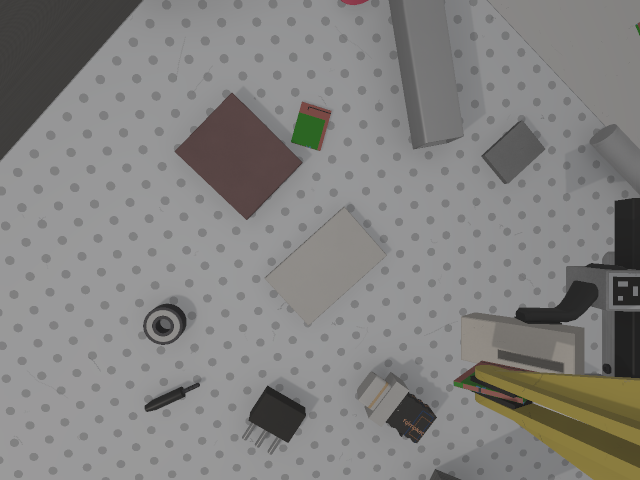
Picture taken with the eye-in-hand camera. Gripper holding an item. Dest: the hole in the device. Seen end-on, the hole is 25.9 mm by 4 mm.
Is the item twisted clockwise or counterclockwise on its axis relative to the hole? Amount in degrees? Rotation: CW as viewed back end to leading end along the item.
0°
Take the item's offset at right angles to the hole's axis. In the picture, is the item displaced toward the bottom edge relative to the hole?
Yes
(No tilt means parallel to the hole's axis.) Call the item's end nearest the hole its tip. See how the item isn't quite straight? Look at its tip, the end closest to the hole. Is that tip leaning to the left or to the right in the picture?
Left
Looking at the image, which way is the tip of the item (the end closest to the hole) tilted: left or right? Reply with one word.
left
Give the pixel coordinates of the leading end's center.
[511, 368]
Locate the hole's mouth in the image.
[528, 360]
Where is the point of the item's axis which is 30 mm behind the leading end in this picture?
[488, 390]
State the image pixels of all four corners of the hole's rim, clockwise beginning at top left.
[497, 349], [563, 363], [563, 372], [497, 358]
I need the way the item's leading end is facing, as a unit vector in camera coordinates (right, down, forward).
[0.66, 0.00, 0.75]
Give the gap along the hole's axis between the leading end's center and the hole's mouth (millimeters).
9 mm
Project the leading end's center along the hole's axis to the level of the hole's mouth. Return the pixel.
[519, 363]
